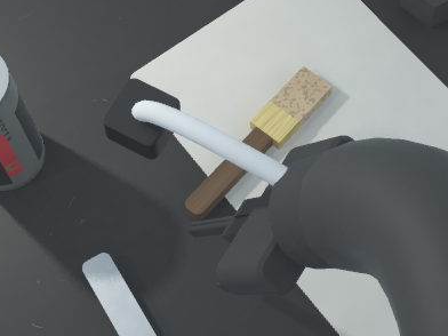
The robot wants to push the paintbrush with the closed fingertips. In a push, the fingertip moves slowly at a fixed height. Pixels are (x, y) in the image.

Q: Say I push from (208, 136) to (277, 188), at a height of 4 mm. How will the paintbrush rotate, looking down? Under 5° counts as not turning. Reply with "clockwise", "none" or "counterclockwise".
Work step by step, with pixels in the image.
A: In the image, it goes mostly right.
The center of mass is at (263, 136).
The push's line passes below the center of mass.
Pushing right, below the center of mass, turns it counterclockwise.
Answer: counterclockwise
